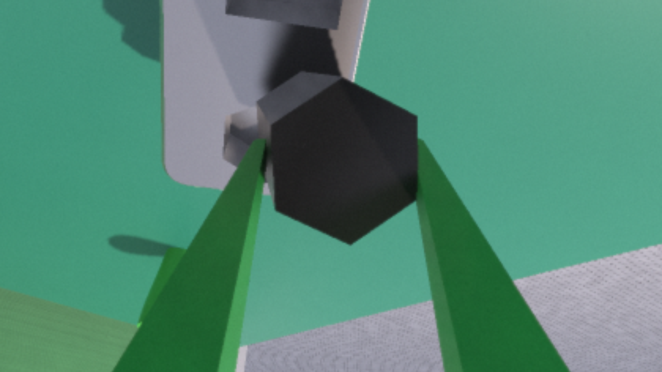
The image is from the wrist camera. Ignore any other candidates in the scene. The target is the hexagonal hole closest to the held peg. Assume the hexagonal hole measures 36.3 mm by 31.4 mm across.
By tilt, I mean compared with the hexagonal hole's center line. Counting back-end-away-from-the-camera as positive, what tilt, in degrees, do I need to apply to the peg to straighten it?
27 degrees
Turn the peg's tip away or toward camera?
toward
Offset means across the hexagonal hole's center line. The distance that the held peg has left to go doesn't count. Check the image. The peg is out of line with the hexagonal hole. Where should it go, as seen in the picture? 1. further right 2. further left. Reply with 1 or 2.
2
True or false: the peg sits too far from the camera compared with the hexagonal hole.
False
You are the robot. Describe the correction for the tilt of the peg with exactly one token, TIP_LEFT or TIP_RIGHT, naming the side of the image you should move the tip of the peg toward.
TIP_RIGHT
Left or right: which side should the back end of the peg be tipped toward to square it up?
Left
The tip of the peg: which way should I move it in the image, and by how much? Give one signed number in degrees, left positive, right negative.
-6°
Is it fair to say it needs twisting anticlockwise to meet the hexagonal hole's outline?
No
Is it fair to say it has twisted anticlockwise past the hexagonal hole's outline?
Yes
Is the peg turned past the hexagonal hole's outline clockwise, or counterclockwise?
counterclockwise
